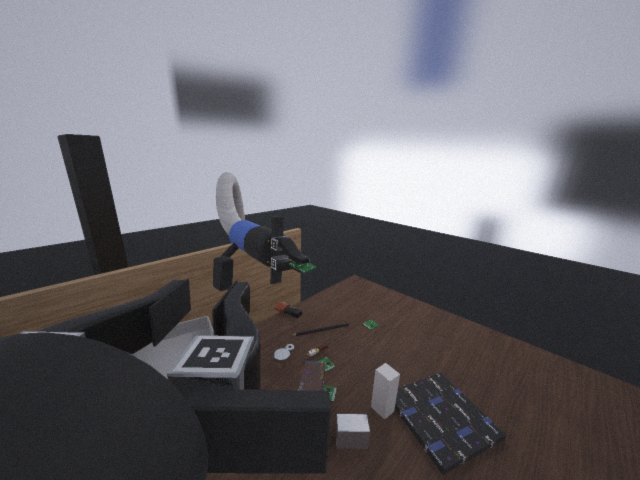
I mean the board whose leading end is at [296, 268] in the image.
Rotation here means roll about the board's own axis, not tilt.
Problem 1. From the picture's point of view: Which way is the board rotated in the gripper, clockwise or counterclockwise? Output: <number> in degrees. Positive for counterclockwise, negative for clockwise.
-13

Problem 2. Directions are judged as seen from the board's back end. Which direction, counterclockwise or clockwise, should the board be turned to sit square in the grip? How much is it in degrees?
clockwise, 13°

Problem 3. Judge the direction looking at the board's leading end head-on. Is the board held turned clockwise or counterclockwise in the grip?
clockwise
